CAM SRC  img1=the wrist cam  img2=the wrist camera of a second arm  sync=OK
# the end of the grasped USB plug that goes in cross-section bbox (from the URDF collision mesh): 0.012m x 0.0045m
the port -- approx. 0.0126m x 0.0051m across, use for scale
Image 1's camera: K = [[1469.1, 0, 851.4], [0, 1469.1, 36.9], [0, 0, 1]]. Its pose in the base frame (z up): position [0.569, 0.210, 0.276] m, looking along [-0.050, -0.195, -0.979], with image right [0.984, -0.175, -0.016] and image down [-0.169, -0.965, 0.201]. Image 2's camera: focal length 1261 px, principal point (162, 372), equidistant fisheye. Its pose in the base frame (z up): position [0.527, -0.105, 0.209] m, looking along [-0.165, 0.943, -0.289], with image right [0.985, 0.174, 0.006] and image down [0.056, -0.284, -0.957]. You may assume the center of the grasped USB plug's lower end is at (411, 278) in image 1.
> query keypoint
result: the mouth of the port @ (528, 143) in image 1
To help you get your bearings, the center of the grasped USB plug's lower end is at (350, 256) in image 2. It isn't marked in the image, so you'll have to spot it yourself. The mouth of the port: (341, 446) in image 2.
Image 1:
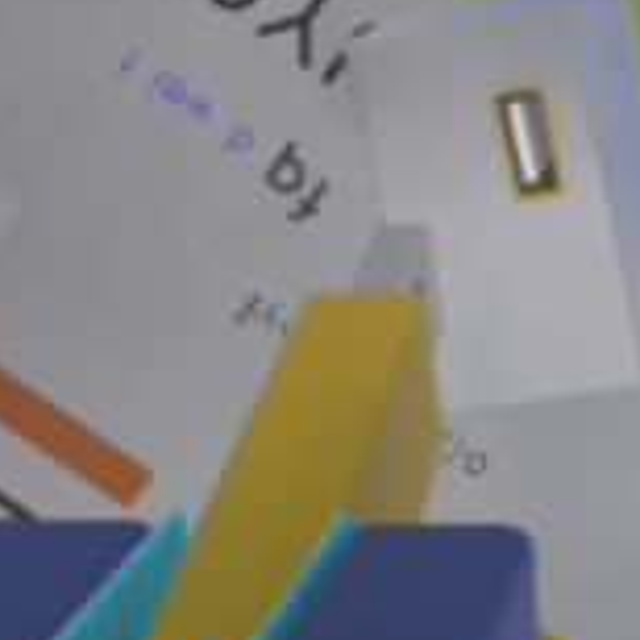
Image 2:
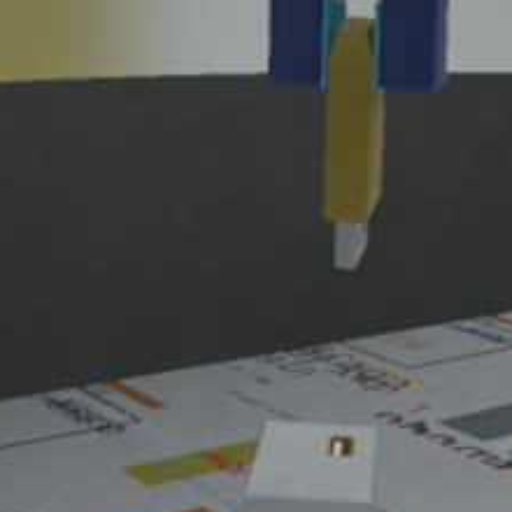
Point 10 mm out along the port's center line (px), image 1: (508, 167)
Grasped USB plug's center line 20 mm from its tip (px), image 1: (352, 436)
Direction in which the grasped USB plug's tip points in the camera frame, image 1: [-0.04, -0.46, 0.89]
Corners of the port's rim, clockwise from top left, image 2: (331, 436), (353, 437), (351, 456), (329, 454)
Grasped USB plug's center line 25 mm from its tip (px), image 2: (354, 152)
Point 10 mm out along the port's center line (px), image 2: (343, 405)
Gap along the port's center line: 44.7 mm
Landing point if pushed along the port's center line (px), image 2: (341, 445)
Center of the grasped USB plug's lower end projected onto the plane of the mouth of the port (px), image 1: (528, 141)
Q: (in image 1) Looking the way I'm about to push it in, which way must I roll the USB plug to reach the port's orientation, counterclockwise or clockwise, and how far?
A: Counterclockwise, 10.4°.
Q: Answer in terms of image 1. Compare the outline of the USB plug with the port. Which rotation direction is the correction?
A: Counterclockwise
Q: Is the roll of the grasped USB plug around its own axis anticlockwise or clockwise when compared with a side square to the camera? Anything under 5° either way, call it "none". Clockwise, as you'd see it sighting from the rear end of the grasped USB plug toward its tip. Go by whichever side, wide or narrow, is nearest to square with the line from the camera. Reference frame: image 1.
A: Anticlockwise
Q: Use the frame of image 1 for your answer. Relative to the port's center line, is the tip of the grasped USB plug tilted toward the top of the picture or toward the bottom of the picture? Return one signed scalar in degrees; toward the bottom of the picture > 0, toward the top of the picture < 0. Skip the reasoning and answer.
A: -15.7
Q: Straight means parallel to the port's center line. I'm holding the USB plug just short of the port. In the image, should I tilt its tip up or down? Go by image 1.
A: Down
